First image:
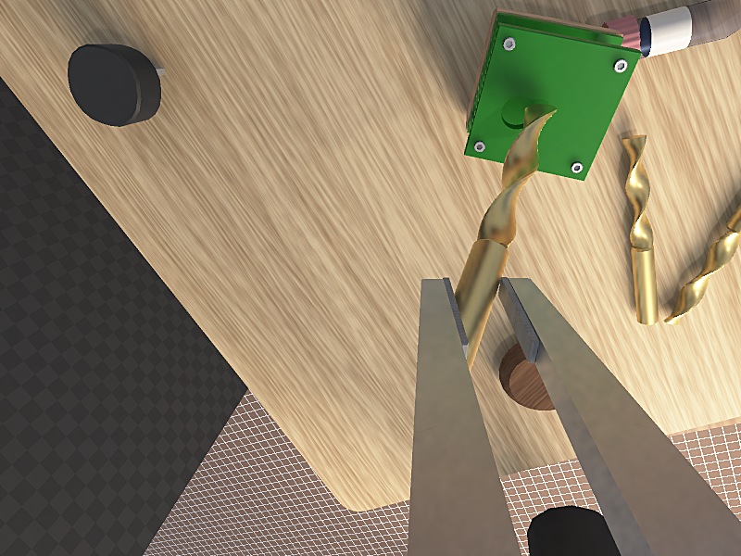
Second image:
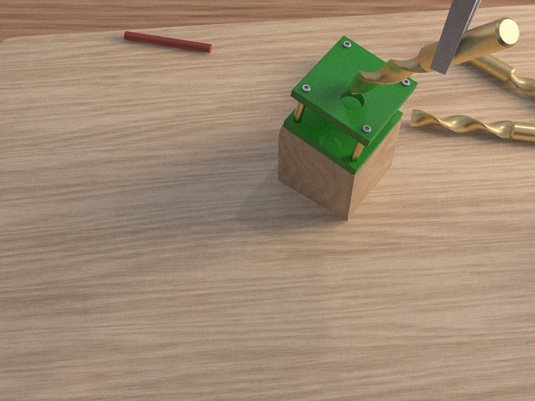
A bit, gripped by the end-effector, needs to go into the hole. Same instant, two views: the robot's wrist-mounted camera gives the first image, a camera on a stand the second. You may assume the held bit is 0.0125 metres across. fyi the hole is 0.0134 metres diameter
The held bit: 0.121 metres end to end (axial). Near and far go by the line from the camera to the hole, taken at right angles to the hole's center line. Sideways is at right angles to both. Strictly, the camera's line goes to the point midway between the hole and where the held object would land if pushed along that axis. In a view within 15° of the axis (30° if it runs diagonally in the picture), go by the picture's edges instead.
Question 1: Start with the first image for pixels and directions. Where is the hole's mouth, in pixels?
[518, 112]
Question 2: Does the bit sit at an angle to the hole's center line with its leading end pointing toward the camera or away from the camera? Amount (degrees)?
toward, 22 deg
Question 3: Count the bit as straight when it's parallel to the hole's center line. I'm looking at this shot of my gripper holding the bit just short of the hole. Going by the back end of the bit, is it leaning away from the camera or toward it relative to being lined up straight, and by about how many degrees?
Away from the camera, 22°
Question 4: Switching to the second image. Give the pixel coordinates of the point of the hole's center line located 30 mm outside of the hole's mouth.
[365, 66]
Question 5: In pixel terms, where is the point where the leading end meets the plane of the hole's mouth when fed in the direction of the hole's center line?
[353, 88]
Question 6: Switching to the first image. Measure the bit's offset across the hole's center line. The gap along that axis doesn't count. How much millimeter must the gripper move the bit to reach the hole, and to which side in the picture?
8 mm to the left
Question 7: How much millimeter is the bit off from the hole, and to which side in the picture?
8 mm to the right
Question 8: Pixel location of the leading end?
[540, 109]
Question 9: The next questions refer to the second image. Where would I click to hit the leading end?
[355, 83]
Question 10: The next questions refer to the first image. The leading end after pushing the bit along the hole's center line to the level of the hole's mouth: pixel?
[539, 106]
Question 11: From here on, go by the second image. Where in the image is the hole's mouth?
[352, 100]
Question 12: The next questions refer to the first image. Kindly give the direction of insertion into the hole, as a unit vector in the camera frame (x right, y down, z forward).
[0.20, -0.57, 0.80]
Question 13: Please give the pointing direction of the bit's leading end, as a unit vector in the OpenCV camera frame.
[0.38, -0.84, 0.39]
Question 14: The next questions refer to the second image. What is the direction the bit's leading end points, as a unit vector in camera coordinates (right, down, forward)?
[-0.40, 0.04, 0.92]
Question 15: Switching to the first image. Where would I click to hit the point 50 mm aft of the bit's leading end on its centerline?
[505, 209]
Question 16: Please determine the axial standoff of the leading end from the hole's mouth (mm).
4 mm
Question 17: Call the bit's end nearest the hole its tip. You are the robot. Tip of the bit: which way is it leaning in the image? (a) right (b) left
a
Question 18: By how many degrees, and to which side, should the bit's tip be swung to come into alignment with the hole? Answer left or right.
21 degrees, left
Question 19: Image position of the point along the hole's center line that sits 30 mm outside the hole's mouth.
[521, 137]
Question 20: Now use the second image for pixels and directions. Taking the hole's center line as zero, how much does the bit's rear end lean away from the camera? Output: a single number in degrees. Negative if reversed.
-18
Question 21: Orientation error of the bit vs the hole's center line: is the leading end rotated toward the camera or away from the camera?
away
